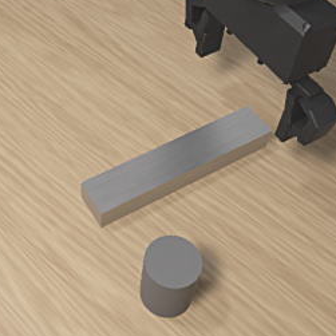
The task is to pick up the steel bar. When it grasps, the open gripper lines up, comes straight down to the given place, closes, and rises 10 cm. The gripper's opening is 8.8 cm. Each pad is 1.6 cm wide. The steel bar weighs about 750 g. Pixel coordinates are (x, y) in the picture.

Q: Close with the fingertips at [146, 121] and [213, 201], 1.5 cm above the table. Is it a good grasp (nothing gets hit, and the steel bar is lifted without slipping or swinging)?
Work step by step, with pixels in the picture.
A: Way in: clear.
The fingers overlap it by 0.5 cm from their tips.
Width at the pads: 3.0 cm
Once gripped, the pads press on it head-on.
Weight: about 750 g
Center of mass: [178, 163], 0.0 cm horizontally from the middle of where it's gripped
The pads can hold that.
Answer: Yes
